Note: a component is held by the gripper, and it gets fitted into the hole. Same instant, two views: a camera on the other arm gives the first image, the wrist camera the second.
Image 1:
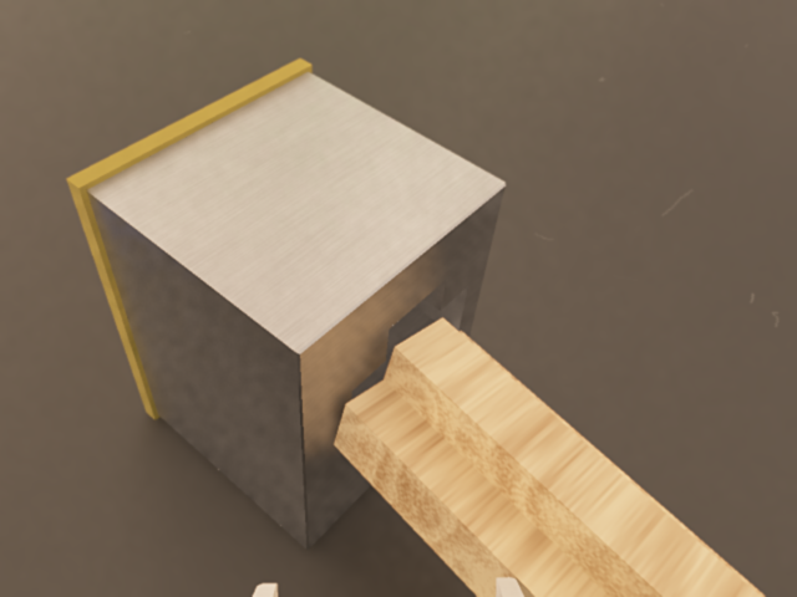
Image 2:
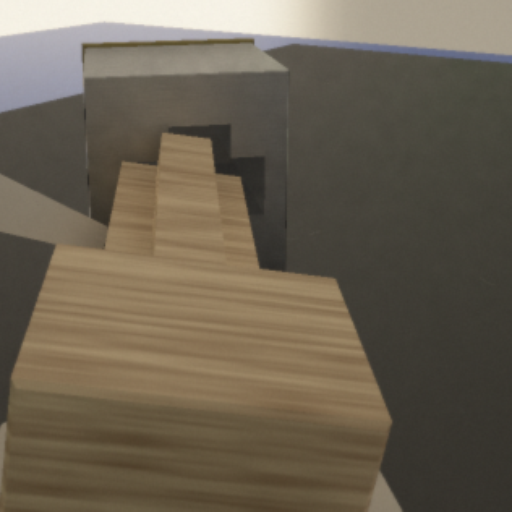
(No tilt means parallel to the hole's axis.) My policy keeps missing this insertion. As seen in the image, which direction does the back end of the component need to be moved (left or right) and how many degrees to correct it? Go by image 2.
Right, 7 degrees
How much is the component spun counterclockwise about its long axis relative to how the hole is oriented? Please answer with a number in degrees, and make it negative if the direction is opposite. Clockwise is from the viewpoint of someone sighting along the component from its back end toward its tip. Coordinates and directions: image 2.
-9
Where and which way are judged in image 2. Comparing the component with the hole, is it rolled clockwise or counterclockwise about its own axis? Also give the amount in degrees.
9° clockwise
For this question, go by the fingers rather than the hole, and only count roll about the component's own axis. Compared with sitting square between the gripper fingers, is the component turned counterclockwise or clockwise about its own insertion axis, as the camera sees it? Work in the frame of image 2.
Clockwise
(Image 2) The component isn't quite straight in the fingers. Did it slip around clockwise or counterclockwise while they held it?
It slipped around clockwise, 9 degrees.
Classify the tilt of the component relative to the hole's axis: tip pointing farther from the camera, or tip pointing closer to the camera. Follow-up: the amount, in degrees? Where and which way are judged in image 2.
1° closer
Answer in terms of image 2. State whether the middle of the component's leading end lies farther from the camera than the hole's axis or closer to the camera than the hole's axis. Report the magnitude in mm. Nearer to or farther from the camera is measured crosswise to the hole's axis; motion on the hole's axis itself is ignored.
3.2 mm closer
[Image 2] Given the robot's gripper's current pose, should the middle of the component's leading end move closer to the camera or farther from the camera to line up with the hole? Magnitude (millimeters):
3.2 mm farther
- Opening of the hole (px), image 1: (410, 360)
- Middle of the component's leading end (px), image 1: (399, 385)
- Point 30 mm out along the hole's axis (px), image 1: (505, 428)
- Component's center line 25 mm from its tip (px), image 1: (472, 454)
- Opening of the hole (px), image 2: (200, 188)
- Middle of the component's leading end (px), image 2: (178, 191)
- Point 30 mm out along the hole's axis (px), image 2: (213, 220)
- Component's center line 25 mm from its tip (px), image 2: (178, 222)
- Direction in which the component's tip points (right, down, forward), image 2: [-0.01, -0.30, 0.95]
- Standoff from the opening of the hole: 3.2 mm
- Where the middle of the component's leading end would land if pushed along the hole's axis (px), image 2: (177, 188)
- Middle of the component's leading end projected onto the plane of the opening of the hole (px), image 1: (390, 378)
